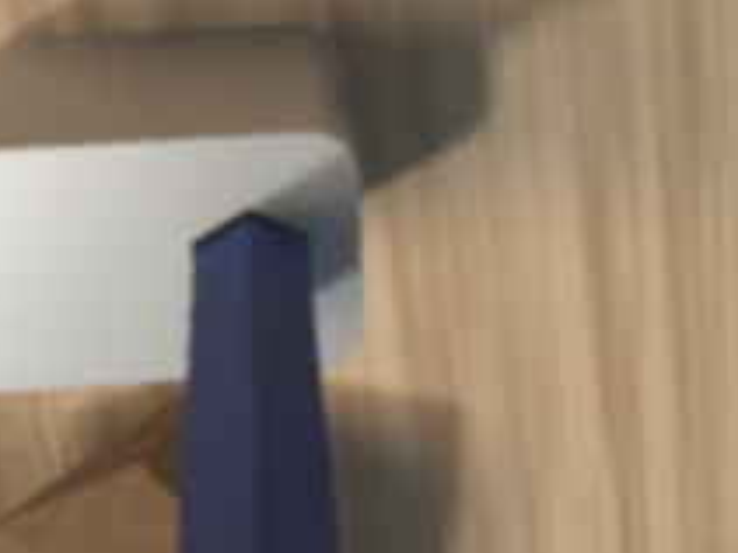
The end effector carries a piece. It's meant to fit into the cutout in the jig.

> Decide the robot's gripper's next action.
It's lined up and straight, so push it straight in.
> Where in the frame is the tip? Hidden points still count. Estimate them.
[252, 278]
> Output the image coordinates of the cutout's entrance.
[251, 269]
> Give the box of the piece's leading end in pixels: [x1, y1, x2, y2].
[196, 225, 307, 331]
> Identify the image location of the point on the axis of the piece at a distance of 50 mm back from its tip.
[258, 494]
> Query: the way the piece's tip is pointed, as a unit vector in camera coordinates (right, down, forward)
[-0.08, -0.34, 0.94]
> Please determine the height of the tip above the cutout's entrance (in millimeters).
2.7 mm
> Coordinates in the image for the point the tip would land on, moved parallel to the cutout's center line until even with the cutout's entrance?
[252, 269]
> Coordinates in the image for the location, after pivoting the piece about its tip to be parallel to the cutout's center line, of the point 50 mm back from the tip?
[258, 494]
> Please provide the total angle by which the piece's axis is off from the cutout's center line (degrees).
0 deg
